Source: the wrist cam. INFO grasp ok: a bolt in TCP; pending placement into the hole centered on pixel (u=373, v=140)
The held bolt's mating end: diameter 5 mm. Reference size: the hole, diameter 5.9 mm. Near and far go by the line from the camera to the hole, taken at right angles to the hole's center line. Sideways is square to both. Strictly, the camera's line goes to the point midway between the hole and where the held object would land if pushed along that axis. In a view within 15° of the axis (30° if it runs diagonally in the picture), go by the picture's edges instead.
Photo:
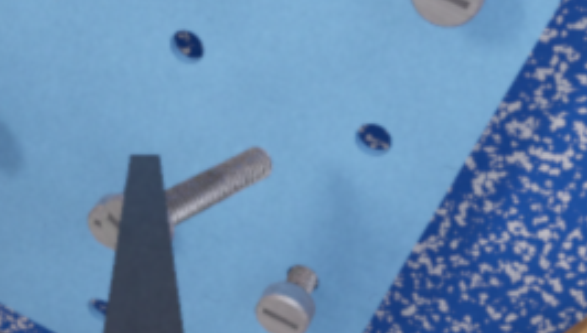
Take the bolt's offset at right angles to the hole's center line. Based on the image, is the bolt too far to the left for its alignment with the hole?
Yes
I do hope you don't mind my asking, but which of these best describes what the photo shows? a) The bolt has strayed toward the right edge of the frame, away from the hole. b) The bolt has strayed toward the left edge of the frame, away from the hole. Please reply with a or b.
b
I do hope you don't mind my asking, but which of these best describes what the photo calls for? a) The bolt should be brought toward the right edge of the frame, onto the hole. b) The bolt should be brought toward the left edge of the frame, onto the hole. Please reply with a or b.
a
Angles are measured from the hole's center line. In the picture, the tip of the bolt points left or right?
right
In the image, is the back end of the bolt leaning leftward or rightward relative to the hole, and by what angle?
Leftward, 20°
